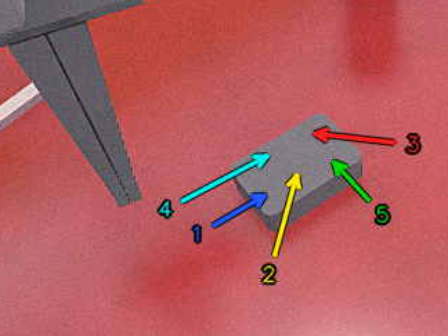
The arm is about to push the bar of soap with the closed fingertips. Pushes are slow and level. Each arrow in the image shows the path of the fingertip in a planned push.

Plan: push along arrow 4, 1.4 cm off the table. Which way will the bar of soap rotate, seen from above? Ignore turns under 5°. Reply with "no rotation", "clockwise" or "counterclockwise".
clockwise
